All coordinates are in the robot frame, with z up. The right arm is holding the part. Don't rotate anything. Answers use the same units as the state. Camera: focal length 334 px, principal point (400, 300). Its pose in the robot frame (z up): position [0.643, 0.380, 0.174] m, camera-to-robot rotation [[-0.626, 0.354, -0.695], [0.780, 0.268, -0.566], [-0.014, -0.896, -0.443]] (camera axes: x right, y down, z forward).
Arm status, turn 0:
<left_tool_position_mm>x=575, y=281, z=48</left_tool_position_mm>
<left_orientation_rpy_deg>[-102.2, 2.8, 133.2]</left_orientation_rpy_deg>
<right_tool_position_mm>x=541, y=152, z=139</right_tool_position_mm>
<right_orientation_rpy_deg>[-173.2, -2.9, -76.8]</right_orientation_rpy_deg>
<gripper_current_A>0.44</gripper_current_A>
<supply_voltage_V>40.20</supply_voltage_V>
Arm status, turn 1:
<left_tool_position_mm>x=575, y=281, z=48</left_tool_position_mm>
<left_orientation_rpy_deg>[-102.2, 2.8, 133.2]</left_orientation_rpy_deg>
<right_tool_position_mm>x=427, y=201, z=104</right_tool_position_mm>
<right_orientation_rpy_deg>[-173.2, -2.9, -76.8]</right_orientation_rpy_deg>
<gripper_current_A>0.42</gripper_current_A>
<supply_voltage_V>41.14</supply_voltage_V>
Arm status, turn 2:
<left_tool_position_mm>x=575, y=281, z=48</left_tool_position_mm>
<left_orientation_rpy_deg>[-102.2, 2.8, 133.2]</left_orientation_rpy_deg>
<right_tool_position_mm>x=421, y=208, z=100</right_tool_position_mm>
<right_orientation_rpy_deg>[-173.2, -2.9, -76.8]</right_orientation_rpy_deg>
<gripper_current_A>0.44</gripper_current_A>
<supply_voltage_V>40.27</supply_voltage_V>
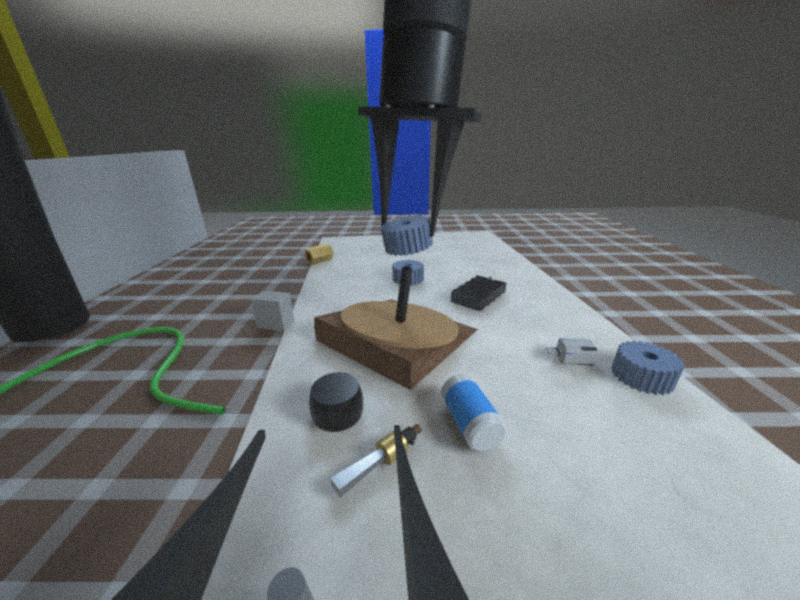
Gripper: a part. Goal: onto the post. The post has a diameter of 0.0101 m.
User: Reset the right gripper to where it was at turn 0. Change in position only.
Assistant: x=120, y=-56, z=39
